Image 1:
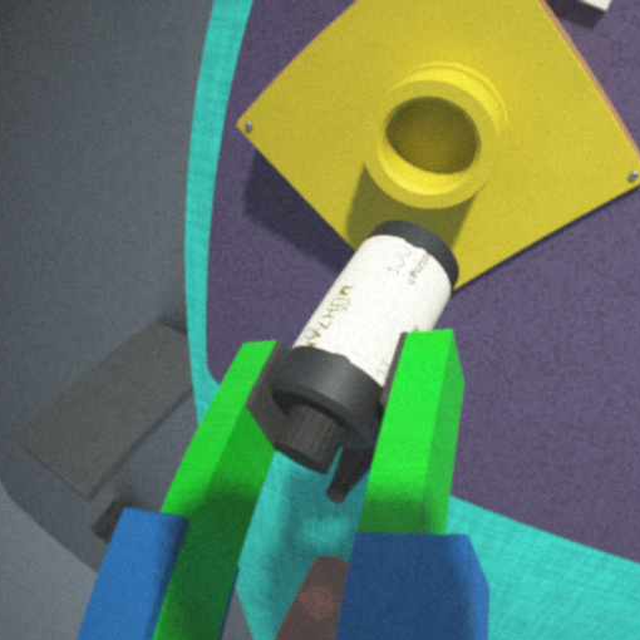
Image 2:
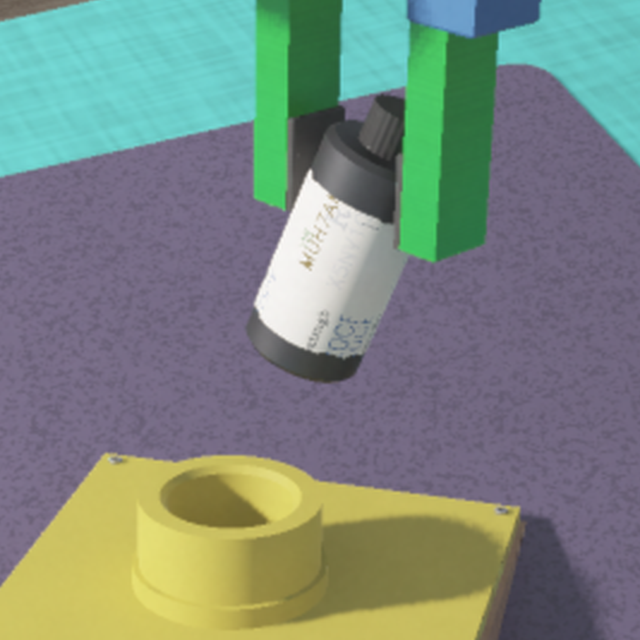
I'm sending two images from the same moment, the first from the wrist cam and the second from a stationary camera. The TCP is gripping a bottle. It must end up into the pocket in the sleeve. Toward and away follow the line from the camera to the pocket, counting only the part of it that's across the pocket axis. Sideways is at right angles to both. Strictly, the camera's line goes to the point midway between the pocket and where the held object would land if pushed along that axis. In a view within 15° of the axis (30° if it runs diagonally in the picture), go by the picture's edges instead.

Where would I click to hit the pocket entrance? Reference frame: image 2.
(230, 495)
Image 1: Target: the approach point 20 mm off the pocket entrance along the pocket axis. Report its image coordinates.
(416, 165)
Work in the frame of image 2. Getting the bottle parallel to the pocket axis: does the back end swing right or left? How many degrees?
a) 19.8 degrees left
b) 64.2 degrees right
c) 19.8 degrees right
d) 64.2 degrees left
a
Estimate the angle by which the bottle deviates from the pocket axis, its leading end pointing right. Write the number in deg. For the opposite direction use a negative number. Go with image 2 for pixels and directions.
-19.8
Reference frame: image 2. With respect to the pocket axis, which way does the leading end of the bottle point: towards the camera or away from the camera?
Away
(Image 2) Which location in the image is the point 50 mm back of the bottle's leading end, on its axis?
(363, 204)
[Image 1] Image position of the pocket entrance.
(428, 147)
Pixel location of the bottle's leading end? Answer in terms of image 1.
(415, 255)
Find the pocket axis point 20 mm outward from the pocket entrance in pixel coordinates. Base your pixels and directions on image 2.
(230, 433)
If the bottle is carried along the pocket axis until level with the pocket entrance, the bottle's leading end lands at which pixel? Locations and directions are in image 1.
(434, 207)
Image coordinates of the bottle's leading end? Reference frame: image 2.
(299, 352)
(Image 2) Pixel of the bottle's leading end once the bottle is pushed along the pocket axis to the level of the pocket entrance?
(297, 469)
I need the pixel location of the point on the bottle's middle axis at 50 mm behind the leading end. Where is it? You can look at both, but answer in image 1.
(346, 371)
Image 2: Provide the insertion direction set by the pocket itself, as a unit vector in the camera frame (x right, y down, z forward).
[-0.05, 0.88, 0.48]
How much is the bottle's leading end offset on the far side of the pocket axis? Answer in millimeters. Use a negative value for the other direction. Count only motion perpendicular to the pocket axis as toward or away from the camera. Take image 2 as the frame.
18
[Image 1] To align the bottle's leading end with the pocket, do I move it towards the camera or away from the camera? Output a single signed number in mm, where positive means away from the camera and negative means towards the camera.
-23
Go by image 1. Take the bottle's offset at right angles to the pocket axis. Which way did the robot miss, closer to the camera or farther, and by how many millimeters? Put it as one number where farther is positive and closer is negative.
+23 mm
